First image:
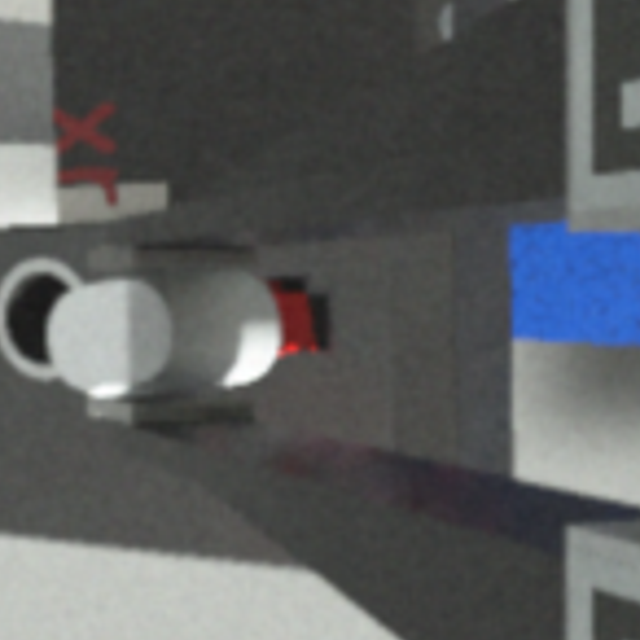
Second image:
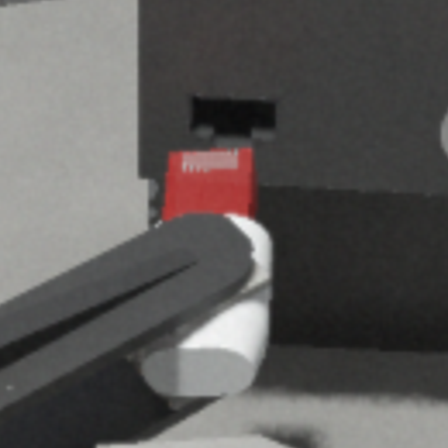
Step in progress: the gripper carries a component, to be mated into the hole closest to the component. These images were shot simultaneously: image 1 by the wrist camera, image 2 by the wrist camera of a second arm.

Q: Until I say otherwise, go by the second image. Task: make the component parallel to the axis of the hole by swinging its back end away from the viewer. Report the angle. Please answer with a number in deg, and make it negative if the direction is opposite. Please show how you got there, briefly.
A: If it were straight, the component would be seen about 43° from end-on
It's seen about 46° from end-on
Its back end leans 46 - 43 = 3° away from the viewer, so its tip points toward the viewer
Answer: -3
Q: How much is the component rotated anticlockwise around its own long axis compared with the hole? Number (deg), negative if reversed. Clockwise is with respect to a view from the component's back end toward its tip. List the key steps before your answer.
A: Across its tip, its midline runs from (173, 167) to (254, 163)
Matched to the hole, that would run from (173, 163) to (255, 168)
So it's rolled about 9° anticlockwise
Answer: 9
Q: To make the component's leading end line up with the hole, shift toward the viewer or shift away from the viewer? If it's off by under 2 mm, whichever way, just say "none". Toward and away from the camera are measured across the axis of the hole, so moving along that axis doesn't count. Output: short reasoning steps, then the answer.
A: The second image: tip at (214, 165), hole at (233, 118)
The first image: tip at (268, 326), hole at (286, 321)
Let g be the gap along the axis, d the offset away from the second image's camera, and s the offset to the right in the second image
s ≈ -2.2 mm
In the second image it looks 6.9 mm out along the axis: 0.66 g + 0.75 d = 6.9
In the first image it looks 0.2 mm across the axis (down is positive): -0.98 d - 0.19 s = 0.2
Solving: g = 10.2 mm, d = 0.2 mm
Answer: none
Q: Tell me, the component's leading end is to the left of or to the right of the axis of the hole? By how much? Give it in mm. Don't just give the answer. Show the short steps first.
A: Tip at (214, 165), hole at (233, 118)
Gap along the axis ≈ 10.2 mm
Pushed straight in, it lands at (217, 117)
Its miss has a component of 15.1 px to the left
Scale that way ≈ 6.87 px/mm
Offset = 15.1 / 6.87 = 2.2 mm
Answer: 2.2 mm left
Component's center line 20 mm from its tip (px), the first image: (190, 331)
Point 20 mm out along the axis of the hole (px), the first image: (215, 334)
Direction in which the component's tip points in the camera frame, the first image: [0.50, 0.00, 0.87]
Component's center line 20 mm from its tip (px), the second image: (205, 272)
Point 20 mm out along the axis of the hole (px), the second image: (226, 214)
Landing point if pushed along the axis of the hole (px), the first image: (301, 321)
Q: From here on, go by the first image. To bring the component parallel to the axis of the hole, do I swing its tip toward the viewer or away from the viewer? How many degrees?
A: 1 deg toward
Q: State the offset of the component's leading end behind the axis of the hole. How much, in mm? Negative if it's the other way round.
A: -2.2
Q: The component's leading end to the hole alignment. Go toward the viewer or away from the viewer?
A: Away
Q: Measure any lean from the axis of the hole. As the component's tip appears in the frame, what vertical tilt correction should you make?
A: Tip tilted up
